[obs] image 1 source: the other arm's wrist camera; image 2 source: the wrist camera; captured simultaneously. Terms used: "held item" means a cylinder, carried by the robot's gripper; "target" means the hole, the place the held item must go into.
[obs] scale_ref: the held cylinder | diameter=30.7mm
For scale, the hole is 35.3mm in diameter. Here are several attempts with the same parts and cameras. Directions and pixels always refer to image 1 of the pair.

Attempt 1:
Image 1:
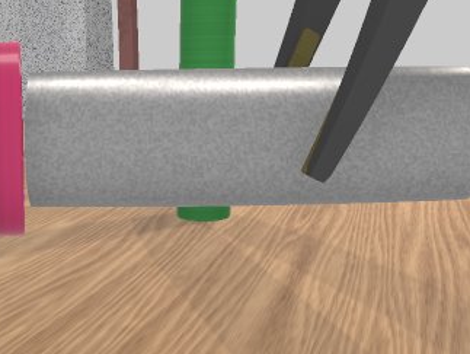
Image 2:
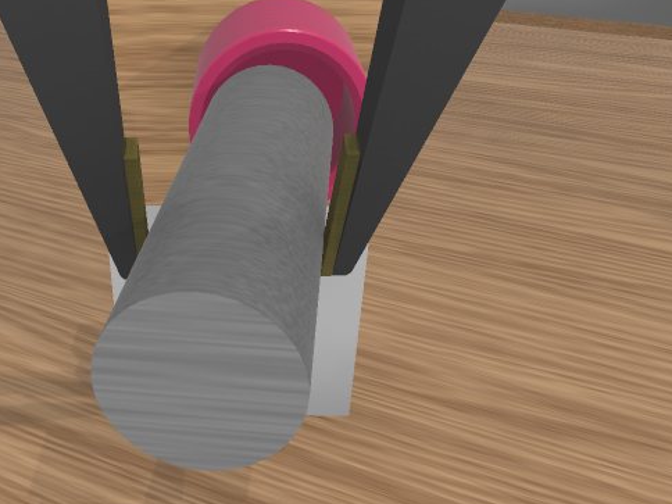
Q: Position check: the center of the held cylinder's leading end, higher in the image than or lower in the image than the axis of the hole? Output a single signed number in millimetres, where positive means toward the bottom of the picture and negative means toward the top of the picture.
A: +0.3
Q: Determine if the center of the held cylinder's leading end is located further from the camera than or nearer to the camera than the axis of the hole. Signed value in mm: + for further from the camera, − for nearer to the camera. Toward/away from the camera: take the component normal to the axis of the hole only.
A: -3.2
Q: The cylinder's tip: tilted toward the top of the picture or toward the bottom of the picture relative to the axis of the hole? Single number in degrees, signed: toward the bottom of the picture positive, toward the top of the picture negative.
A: -1
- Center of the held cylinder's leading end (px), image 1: (32, 139)

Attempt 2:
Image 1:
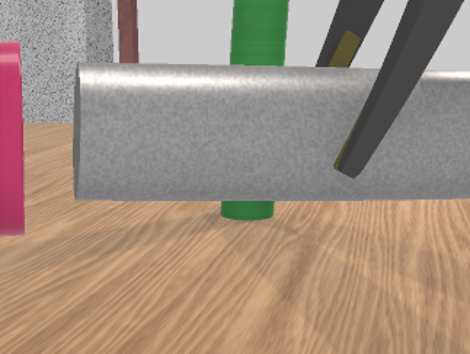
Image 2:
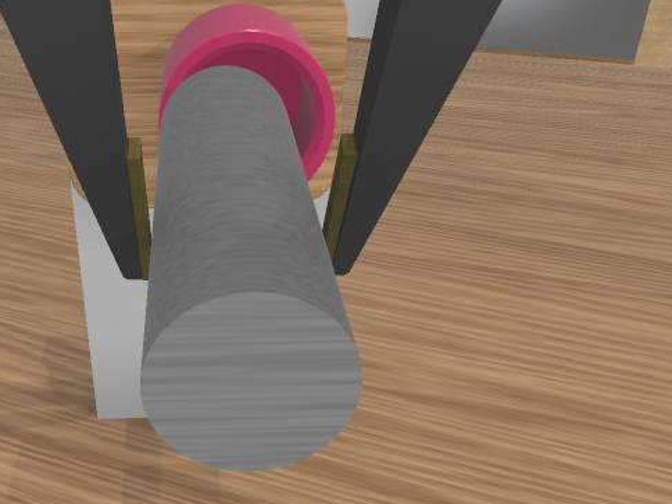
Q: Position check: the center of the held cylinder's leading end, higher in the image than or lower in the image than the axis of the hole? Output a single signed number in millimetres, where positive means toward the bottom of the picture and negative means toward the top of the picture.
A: -1.3
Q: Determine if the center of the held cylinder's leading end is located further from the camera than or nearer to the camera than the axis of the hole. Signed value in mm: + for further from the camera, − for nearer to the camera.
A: -6.5
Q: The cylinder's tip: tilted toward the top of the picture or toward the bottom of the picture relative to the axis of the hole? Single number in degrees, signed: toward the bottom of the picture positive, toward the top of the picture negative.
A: -2
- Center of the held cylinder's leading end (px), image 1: (76, 131)

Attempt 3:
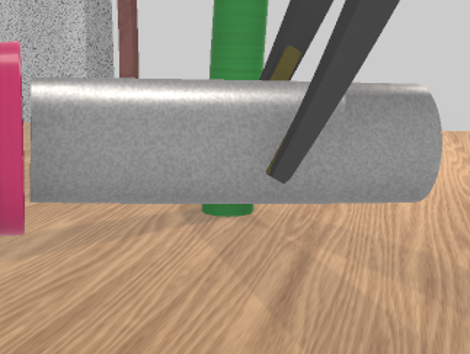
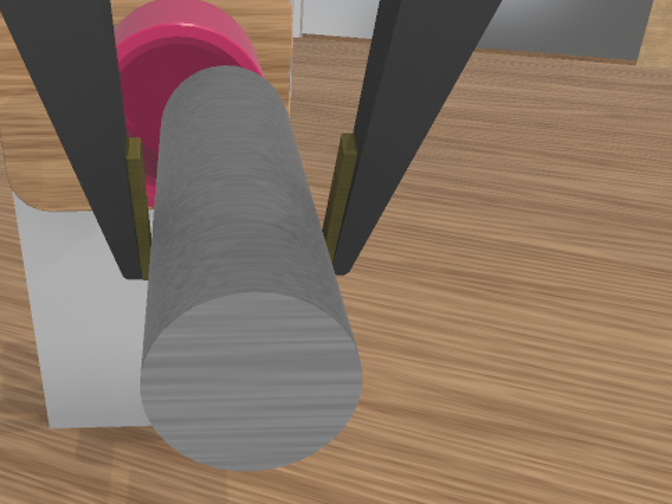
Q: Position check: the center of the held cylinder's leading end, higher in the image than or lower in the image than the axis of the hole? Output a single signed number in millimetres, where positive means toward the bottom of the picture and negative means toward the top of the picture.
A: +0.3
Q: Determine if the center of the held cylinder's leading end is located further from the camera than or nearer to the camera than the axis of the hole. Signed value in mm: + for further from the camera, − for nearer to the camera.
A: +11.0
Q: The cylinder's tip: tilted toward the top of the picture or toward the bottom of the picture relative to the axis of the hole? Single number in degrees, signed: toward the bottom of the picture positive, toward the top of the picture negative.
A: -2
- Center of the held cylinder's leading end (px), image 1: (30, 139)

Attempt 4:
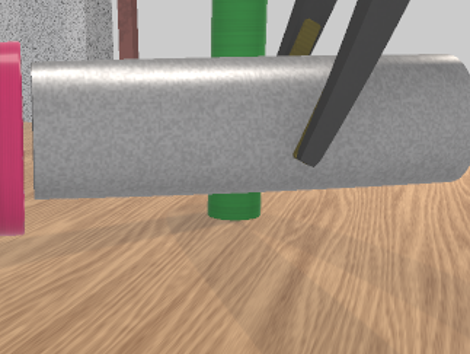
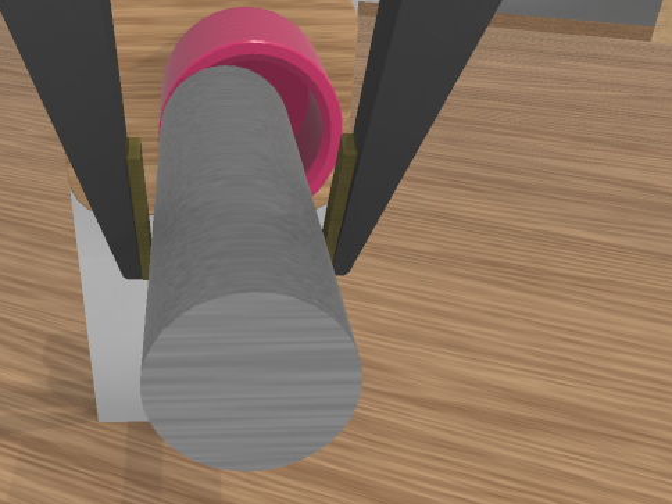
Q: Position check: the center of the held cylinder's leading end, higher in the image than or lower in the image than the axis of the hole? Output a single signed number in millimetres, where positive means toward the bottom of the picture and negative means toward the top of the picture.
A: -1.7
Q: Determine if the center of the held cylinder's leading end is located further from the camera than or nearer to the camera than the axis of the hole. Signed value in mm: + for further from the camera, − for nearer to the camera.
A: -6.6
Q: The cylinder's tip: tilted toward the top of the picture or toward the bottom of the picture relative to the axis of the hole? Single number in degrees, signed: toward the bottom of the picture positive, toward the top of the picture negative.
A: 0
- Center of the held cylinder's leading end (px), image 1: (32, 130)
